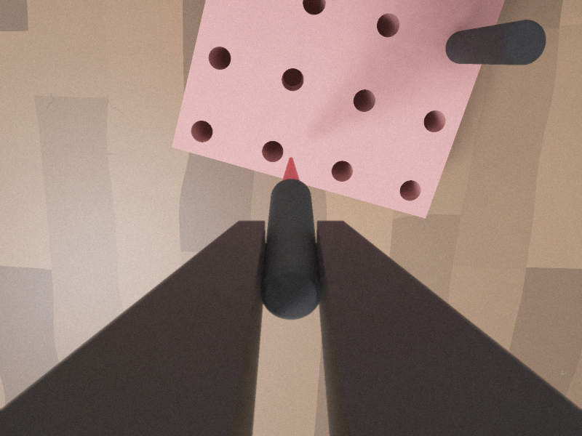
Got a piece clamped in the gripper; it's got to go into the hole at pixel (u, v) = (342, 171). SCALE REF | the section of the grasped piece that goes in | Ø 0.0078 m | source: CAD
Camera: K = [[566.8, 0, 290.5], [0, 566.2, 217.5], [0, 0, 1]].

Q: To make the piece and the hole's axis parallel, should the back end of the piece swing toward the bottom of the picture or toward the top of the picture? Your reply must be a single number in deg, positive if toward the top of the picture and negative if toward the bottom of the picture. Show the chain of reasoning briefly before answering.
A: Tip at [291, 159]
50 mm back along its center line: [291, 202]
If it were straight, that would be at [290, 188]
The difference has a component of 13.9 px toward the bottom of the picture
At about 3.43 px/mm, that's 13.9 / 3.43 = 4.1 mm
Its back end leans asin(4.1 / 50) = 5° that way, so its tip points toward the top of the picture
Final answer: +5
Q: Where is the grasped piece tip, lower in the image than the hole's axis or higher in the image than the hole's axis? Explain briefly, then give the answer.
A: Tip at [291, 159], hole at [342, 171]
Gap along the axis ≈ 14.3 mm
Pushed straight in, it lands at [291, 153]
Its miss has a component of 18.3 px toward the top of the picture
Scale that way ≈ 2.51 px/mm
Offset = 18.3 / 2.51 = 7.3 mm
Final answer: higher
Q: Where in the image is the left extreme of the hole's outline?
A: [331, 171]
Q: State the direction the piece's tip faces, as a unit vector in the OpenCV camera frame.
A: [0.00, -0.35, 0.94]
